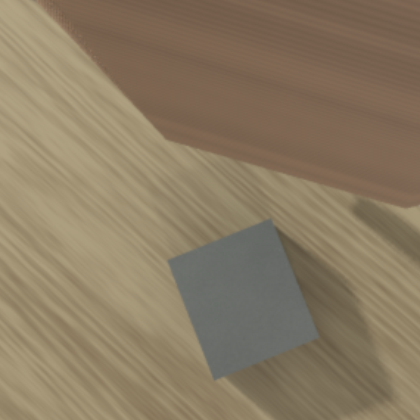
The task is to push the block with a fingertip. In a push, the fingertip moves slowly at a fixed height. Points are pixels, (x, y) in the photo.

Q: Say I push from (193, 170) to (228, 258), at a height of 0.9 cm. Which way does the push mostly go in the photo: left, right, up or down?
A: down

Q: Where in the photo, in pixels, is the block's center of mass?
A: (244, 298)

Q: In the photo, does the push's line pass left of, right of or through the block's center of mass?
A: Through it

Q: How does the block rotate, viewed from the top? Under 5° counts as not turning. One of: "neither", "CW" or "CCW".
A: neither
